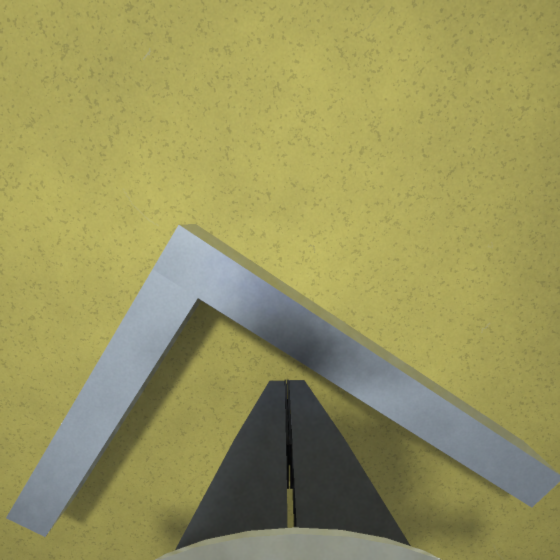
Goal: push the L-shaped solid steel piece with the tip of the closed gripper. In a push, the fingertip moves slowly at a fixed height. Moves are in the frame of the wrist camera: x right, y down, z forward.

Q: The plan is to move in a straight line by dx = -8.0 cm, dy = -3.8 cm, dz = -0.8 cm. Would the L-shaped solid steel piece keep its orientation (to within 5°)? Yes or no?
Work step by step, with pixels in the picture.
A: The push goes from (287, 397) to (59, 300).
In the picture, it goes mostly left.
The center of mass is at (256, 383).
The push's line passes through the center of mass.
Pushing left, through the center of mass, slides it with almost no turn.
Answer: Yes

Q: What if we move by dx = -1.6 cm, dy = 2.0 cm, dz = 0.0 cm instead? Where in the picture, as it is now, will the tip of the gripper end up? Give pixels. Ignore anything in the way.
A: (243, 451)

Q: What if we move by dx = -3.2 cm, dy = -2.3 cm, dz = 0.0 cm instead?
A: (201, 337)
